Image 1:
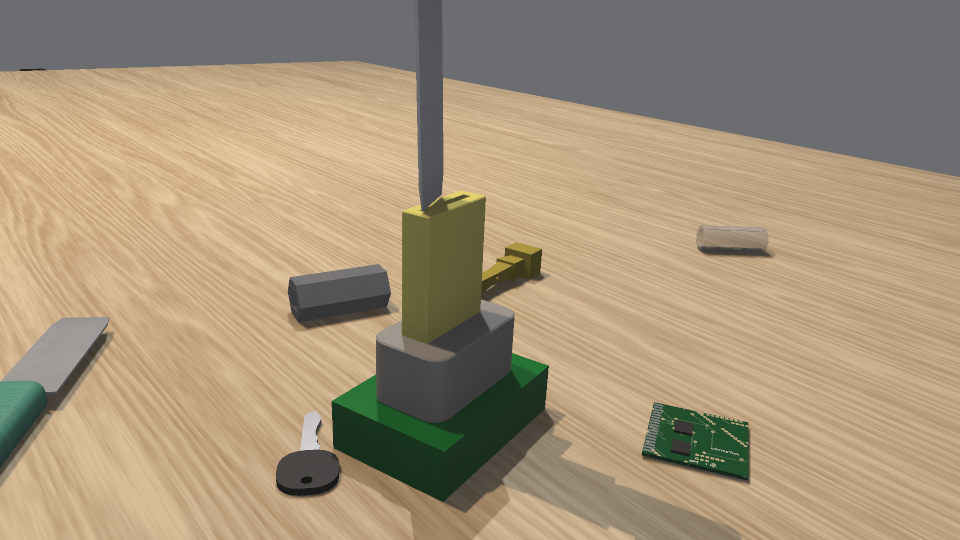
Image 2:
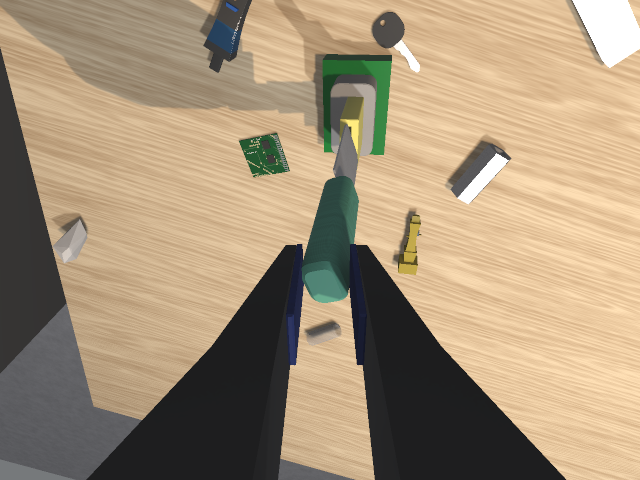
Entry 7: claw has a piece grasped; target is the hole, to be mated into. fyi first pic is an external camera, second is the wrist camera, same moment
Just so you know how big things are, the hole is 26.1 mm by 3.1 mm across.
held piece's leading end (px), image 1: (432, 202)
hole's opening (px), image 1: (445, 202)
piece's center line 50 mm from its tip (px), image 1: (429, 49)
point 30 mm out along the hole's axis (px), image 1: (448, 115)
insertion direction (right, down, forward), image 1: [-0.04, 0.93, 0.37]
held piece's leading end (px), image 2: (352, 139)
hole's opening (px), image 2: (348, 146)
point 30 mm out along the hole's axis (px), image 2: (343, 168)
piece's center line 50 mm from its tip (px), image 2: (345, 175)
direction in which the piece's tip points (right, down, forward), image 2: [0.13, -0.59, 0.80]
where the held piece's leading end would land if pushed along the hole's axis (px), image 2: (352, 139)
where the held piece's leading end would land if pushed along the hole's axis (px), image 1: (432, 204)

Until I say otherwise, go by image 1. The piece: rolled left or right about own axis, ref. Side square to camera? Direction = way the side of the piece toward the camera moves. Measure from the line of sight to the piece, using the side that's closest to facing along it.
left

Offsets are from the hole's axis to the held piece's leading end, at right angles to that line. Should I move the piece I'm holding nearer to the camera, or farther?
I should move it farther.

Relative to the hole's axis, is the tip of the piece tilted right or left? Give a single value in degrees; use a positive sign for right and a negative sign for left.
2

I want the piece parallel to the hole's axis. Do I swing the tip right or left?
left

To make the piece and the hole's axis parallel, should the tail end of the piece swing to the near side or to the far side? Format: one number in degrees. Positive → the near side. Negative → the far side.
0

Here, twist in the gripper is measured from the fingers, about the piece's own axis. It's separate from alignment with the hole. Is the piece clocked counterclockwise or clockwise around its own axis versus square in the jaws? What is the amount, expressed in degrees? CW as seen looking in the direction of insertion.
counterclockwise, 20°

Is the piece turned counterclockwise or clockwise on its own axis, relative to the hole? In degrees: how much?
counterclockwise, 19°
